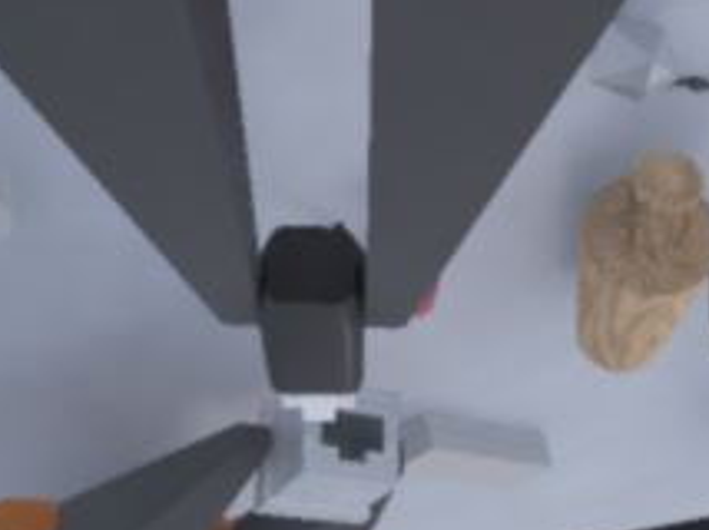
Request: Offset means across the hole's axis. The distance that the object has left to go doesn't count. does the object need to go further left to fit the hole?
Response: no
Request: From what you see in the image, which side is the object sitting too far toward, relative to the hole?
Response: The left
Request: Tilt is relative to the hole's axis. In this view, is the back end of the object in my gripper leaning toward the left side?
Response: Yes
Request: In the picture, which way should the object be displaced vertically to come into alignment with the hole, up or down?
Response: Down
